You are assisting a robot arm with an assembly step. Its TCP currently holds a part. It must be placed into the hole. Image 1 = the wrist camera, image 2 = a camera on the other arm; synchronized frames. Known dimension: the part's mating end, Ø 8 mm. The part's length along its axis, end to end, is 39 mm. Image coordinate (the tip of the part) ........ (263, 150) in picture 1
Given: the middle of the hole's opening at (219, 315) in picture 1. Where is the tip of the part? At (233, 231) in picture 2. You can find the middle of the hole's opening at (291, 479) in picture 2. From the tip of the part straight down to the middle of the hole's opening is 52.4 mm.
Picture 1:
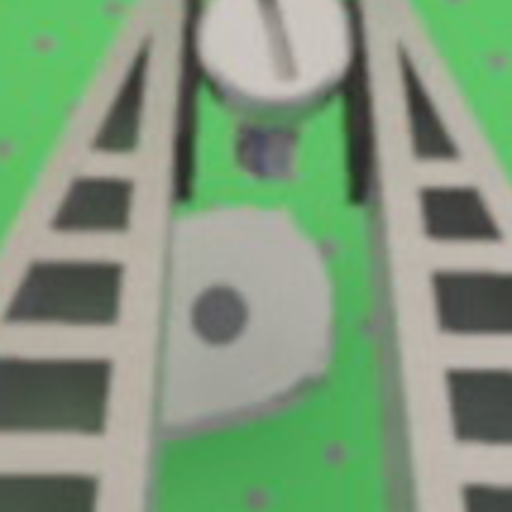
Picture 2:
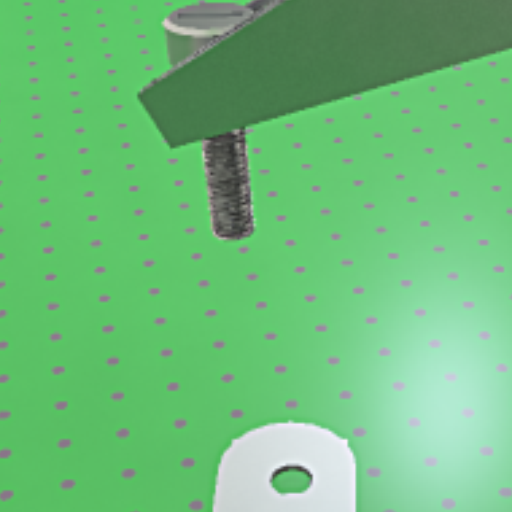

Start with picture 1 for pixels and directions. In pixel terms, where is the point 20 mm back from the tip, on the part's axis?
(269, 95)

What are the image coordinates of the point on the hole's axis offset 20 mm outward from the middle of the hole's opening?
(206, 292)

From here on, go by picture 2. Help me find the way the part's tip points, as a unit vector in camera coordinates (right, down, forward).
[0.02, 0.80, 0.60]

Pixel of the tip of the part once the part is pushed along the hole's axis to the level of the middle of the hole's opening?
(253, 438)

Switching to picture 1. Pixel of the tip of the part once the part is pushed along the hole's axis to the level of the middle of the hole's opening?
(284, 236)

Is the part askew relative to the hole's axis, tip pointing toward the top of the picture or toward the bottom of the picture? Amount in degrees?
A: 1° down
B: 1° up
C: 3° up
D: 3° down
D

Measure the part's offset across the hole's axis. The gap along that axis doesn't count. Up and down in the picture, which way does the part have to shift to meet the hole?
Down

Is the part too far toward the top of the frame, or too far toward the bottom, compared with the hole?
Too far toward the top

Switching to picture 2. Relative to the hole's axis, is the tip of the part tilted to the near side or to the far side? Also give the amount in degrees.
6° to the near side

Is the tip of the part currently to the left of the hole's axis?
Yes
